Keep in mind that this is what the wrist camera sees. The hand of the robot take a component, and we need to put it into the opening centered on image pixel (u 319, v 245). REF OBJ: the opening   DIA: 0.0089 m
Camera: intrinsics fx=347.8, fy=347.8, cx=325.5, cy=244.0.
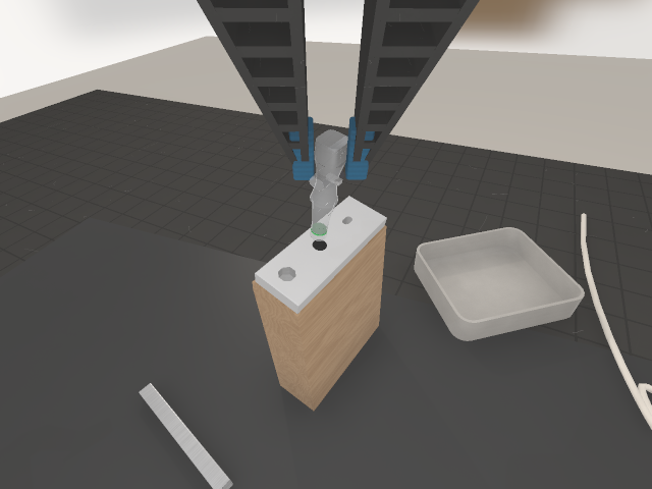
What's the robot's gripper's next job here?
Shift the component 0.0016 m to the right and 0.0118 m away from the viewer. Then slide it straight in.
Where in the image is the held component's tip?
(318, 235)
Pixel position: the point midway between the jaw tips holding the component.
(329, 172)
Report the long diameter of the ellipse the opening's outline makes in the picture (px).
15
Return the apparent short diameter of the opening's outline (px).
11
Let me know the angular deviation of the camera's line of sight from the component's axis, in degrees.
43
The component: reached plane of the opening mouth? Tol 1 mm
No
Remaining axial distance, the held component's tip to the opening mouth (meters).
0.0204 m
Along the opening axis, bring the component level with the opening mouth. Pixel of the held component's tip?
(314, 259)
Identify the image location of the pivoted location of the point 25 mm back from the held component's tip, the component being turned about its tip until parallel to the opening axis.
(323, 200)
